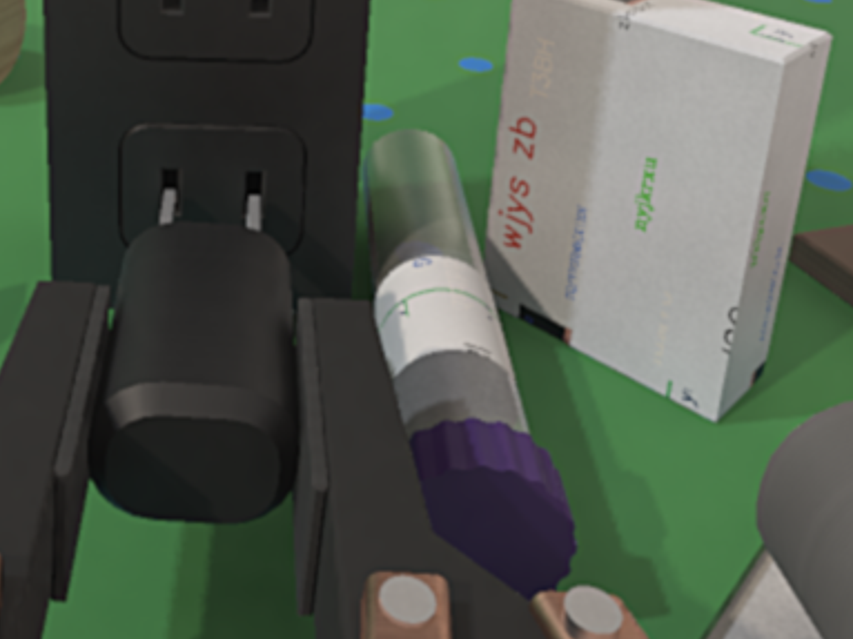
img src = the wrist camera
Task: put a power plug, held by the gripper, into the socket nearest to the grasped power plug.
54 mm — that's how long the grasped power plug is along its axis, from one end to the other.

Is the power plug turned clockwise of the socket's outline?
Yes.

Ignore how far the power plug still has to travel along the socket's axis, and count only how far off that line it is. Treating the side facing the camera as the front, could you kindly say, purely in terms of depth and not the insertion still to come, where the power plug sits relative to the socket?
Behind it

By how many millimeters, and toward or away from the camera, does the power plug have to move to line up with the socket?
2.0 mm toward the camera.

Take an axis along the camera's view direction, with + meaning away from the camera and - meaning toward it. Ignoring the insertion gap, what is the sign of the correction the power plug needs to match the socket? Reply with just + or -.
-
